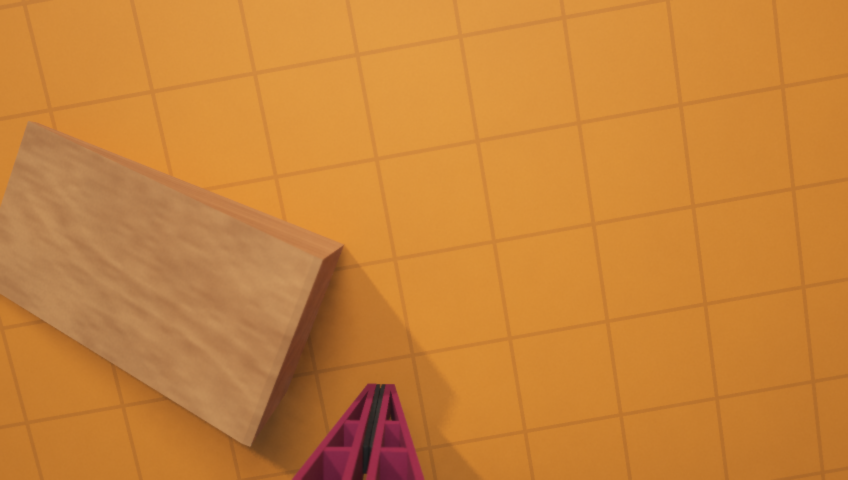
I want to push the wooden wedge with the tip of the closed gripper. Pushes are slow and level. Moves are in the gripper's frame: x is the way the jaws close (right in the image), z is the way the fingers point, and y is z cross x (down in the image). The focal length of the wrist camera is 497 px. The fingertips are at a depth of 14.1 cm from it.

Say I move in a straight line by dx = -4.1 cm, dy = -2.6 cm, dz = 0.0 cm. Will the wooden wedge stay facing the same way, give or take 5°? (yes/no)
yes

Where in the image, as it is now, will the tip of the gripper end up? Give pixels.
(233, 300)

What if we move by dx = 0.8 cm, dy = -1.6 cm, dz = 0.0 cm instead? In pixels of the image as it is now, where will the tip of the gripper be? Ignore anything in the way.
(409, 338)
